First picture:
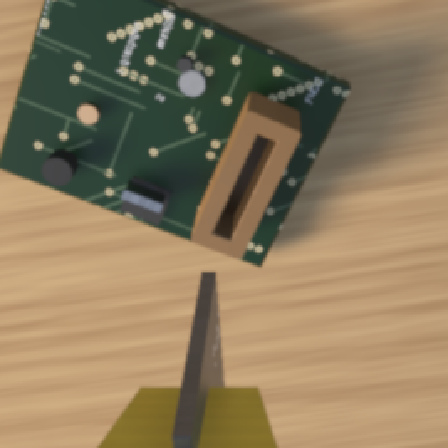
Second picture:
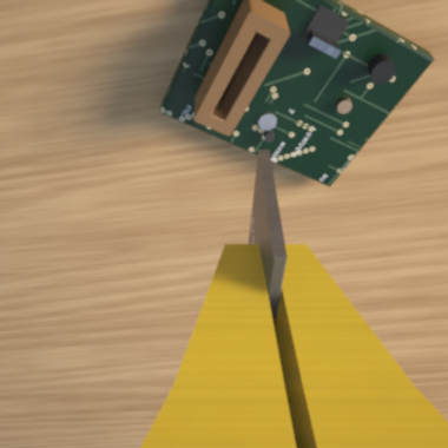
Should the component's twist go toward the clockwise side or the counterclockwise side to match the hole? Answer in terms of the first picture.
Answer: clockwise

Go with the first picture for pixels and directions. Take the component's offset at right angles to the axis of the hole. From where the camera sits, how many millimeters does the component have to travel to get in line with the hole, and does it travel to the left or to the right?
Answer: 2 mm, to the right

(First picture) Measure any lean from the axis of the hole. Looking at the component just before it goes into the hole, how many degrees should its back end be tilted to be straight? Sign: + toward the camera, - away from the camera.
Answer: +2°

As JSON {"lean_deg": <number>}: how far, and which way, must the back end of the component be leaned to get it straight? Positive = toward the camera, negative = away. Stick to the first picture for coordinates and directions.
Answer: {"lean_deg": 2}

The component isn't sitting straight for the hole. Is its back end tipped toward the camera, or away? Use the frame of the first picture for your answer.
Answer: Away
